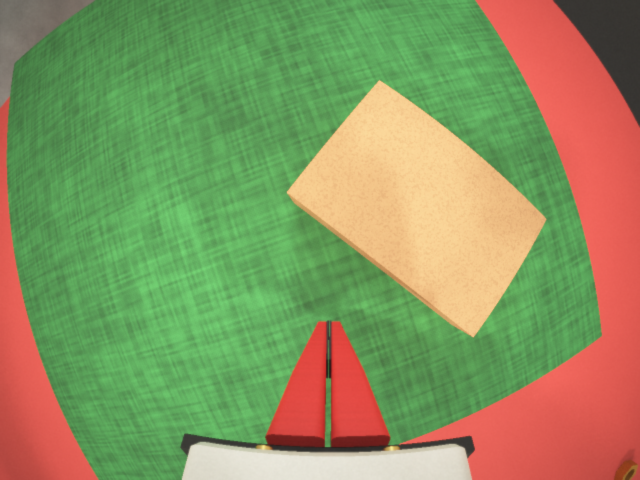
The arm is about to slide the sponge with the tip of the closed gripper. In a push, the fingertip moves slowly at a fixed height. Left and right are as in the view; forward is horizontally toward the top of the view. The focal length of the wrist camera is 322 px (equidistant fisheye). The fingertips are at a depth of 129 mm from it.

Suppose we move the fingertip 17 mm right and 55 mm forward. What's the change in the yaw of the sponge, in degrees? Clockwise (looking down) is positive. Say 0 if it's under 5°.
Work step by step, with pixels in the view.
The push goes from (329, 330) to (369, 198).
In the view, it goes mostly up.
The center of mass is at (422, 209).
The push's line passes left of the center of mass.
Pushing up, left of the center of mass, turns it clockwise.
Answer: 24
